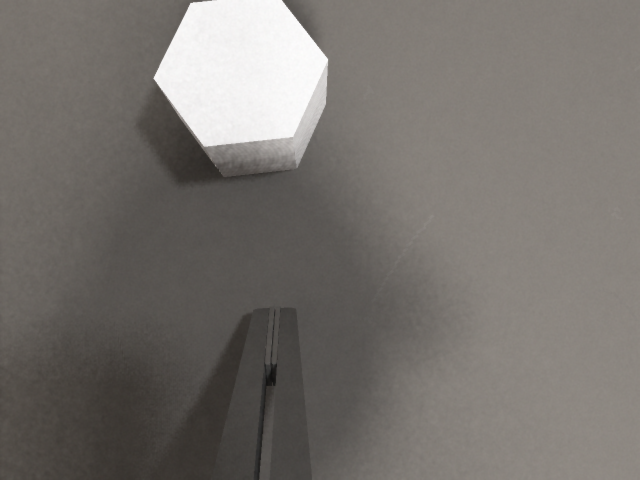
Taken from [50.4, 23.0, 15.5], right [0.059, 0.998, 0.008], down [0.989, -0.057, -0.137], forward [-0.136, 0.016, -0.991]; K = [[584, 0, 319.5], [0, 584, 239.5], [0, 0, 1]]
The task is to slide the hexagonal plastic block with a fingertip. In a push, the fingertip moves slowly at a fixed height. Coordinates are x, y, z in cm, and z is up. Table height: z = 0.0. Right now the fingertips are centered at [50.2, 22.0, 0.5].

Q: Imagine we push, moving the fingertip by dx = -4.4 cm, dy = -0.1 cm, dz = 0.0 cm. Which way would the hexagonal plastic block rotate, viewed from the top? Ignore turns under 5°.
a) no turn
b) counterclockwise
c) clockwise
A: a

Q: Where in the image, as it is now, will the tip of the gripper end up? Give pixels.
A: [262, 149]

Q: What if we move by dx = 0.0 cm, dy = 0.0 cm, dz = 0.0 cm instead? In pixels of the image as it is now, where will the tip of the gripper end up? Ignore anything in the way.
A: [274, 317]

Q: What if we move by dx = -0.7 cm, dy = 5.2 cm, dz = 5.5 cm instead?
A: [571, 253]
